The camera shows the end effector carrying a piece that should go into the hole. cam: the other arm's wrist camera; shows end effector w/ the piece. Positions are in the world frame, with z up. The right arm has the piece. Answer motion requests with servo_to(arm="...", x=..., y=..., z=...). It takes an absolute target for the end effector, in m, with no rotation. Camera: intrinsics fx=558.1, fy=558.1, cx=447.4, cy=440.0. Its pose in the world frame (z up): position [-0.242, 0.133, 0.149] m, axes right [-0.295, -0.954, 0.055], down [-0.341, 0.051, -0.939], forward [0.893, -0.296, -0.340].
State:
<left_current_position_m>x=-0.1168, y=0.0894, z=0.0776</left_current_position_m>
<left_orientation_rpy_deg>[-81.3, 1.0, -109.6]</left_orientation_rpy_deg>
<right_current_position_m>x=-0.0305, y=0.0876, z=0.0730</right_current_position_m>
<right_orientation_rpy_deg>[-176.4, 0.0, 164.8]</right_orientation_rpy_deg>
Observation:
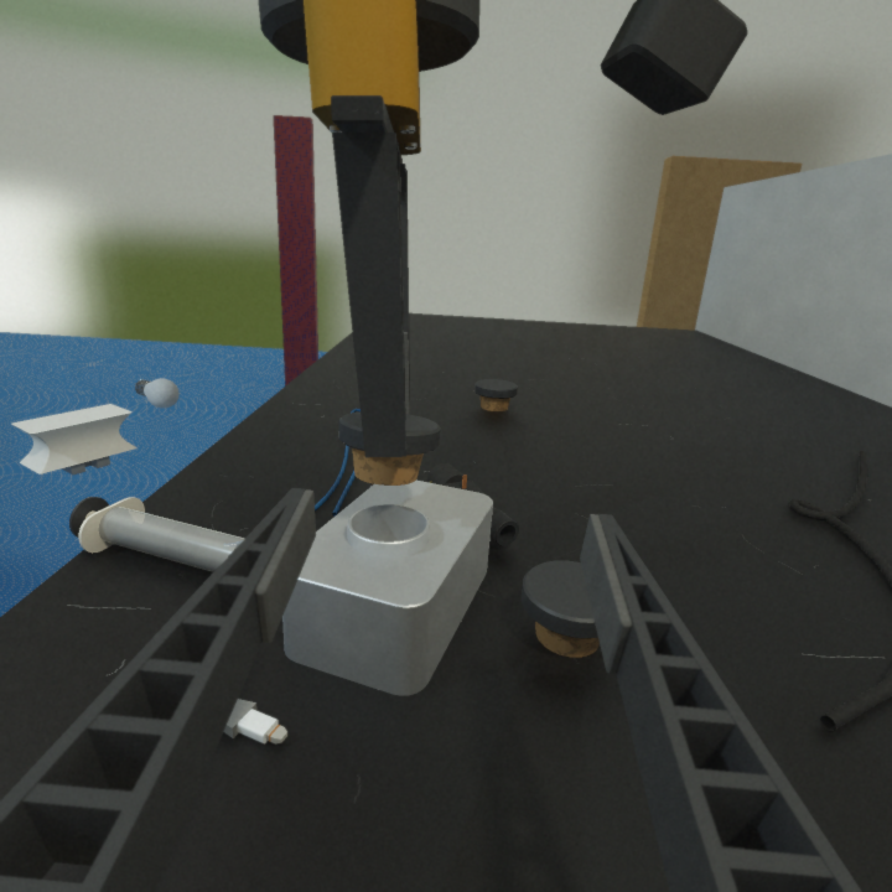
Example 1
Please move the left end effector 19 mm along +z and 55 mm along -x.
servo_to(arm="left", x=-0.1718, y=0.0894, z=0.0966)
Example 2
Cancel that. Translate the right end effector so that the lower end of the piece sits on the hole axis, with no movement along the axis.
servo_to(arm="right", x=-0.0475, y=0.0895, z=0.0730)
